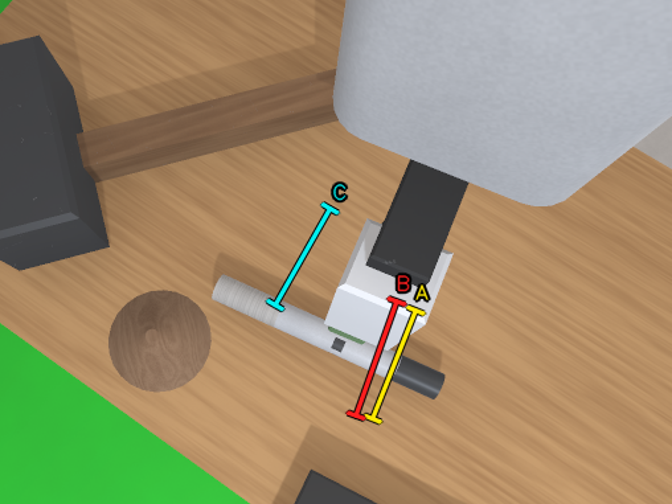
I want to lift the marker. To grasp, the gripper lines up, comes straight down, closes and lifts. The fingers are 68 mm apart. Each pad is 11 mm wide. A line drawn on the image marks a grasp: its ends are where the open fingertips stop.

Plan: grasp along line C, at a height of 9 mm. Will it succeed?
No.
